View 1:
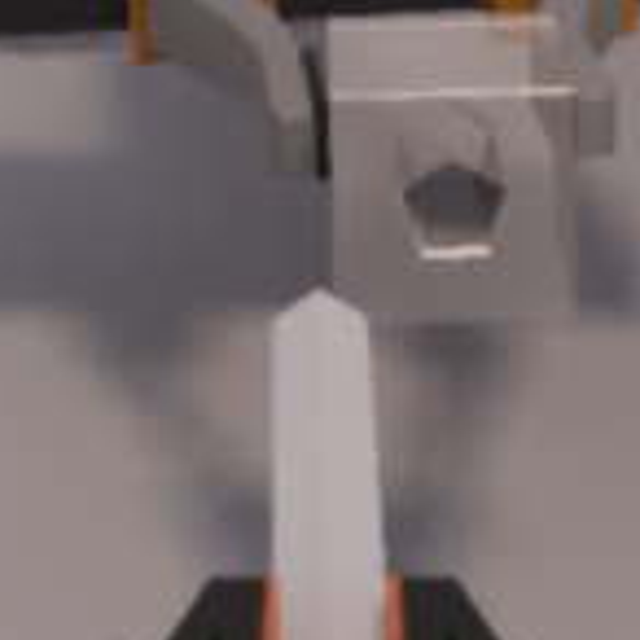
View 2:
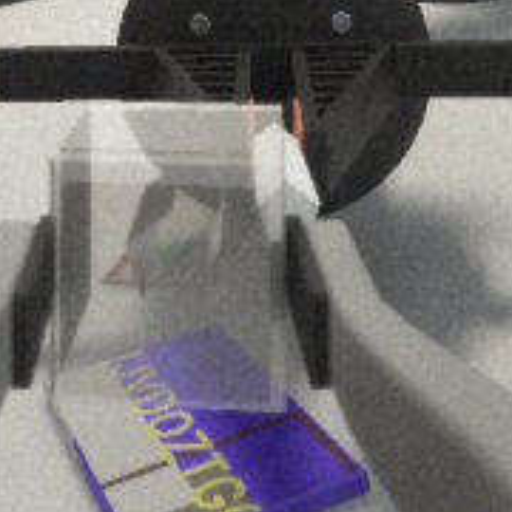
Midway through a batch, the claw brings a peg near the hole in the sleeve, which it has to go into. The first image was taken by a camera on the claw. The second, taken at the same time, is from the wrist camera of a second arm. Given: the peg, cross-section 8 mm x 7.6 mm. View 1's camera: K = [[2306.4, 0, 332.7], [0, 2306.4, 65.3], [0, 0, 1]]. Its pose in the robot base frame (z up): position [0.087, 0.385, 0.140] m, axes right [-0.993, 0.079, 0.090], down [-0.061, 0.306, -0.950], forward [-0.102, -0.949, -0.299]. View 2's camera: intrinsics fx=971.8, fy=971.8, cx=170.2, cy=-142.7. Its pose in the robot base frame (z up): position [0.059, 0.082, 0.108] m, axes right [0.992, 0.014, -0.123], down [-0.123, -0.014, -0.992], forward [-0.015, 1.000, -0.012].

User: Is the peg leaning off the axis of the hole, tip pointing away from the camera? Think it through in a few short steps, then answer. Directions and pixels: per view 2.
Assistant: Tip at (288, 214)
10 mm back along its center line: (285, 197)
If it were straight, that would be at (286, 187)
The difference has a component of 9.7 px away from the camera
At about 7.29 px/mm, that's 9.7 / 7.29 = 1.3 mm
Its back end leans asin(1.3 / 10) = 7° that way, so its tip points toward the camera
So: no
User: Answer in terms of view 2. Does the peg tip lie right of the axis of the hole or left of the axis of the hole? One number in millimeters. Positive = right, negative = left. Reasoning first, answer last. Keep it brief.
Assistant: Tip at (288, 214), hole at (185, 199)
Gap along the axis ≈ 12.0 mm
Pushed straight in, it lands at (291, 252)
Its miss has a component of 108.9 px right
Scale that way ≈ 8.74 px/mm
Offset = 108.9 / 8.74 = 12.5 mm
So: 12.5
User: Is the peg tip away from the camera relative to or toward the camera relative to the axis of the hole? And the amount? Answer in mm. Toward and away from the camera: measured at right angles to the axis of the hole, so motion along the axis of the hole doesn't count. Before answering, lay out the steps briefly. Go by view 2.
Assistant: View 2: tip at (288, 214), hole at (185, 199)
View 1: tip at (320, 328), hole at (454, 210)
Let g be the gap along the axis, d the offset away from view 2's camera, and s the offset to the right in view 2
s ≈ 12.5 mm
In view 2 it looks 1.4 mm out along the axis: 0.34 g - 0.93 d + 0.14 s = 1.4
In view 1 it looks 8.6 mm out along the axis: 0.38 g + 0.92 d - 0.04 s = 8.6
Solving: g = 12.2 mm, d = 4.8 mm
So: 4.8 mm away
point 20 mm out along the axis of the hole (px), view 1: (466, 304)
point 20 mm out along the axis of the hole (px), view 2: (197, 148)
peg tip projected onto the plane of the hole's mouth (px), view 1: (320, 271)
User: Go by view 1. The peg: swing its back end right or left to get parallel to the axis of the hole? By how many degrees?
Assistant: 1° left
